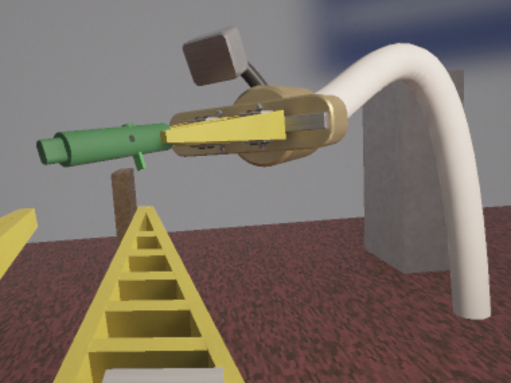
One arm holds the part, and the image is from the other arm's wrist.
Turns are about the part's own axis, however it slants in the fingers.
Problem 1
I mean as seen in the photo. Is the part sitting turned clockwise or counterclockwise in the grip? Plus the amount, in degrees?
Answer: counterclockwise, 13°
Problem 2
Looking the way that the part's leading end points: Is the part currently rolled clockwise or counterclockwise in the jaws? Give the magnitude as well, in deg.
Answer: clockwise, 13°
